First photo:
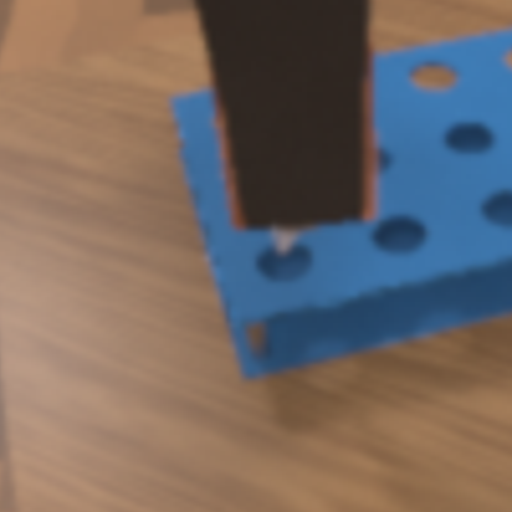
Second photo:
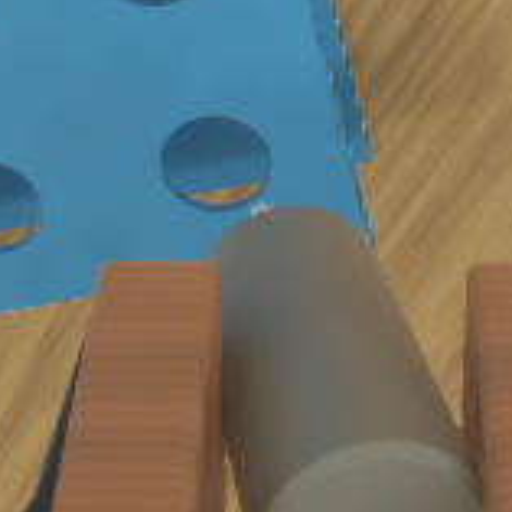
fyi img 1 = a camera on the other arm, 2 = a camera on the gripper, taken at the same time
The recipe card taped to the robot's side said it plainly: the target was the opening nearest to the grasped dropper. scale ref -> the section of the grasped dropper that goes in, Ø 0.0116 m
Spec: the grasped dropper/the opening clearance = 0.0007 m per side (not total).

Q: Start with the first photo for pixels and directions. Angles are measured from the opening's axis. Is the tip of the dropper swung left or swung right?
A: It's swung left.

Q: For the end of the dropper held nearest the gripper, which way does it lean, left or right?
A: right

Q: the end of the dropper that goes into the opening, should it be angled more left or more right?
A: right

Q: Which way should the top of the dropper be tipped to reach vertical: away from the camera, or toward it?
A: away

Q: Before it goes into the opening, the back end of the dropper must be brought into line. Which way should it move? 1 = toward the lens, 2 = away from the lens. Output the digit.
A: 2

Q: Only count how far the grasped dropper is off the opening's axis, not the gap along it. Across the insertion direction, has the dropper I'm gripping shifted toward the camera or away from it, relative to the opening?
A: It has shifted toward the camera.

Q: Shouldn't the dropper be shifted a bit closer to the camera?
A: No
